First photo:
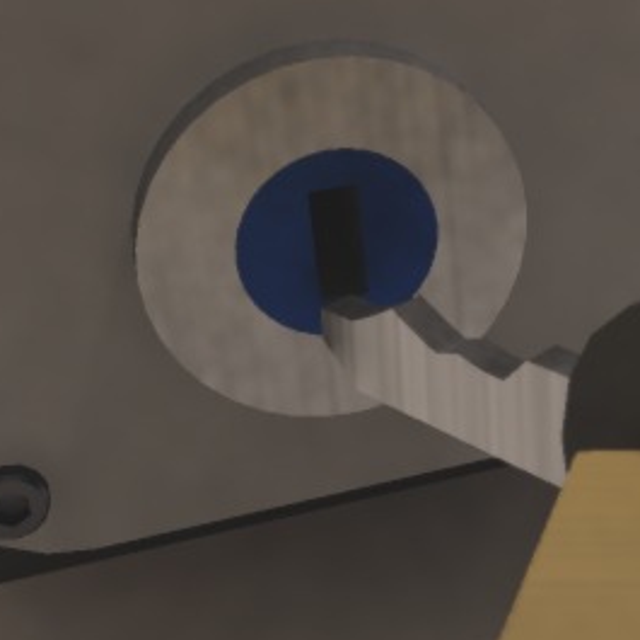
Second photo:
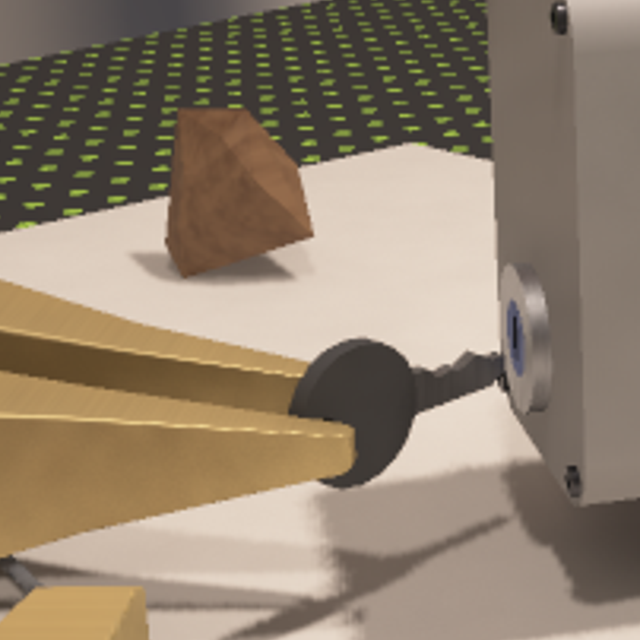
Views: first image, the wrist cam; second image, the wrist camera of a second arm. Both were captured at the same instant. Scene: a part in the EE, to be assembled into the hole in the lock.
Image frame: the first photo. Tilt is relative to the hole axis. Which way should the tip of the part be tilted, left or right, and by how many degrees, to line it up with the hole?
Right, 30 degrees
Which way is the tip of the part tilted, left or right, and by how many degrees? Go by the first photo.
Left, 30 degrees
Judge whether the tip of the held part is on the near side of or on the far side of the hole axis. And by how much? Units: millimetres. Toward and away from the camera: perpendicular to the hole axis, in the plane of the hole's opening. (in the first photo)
3.4 mm to the far side
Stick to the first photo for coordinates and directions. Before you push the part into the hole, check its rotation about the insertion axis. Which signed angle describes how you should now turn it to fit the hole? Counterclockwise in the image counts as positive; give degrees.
+3°
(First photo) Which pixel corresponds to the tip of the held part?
(336, 317)
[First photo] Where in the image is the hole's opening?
(338, 243)
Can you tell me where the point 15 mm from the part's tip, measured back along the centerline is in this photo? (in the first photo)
(508, 393)
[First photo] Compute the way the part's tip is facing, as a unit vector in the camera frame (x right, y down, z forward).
[-0.76, -0.22, 0.62]
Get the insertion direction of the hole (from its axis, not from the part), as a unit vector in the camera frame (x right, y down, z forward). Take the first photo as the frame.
[-0.31, -0.35, 0.89]
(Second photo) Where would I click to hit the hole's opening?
(515, 338)
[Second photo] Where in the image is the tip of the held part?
(500, 359)
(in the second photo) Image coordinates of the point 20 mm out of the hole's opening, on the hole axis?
(400, 351)
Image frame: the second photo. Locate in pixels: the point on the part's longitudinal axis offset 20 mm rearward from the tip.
(412, 391)
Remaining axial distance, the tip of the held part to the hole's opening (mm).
2.7 mm
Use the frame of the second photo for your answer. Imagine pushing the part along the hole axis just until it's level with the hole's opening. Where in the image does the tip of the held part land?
(515, 357)
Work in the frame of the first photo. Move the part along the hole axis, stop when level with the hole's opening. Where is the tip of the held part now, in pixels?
(329, 298)
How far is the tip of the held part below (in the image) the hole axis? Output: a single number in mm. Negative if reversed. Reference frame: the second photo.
3.2
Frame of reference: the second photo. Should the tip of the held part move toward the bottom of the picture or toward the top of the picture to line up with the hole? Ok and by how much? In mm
3.2 mm up
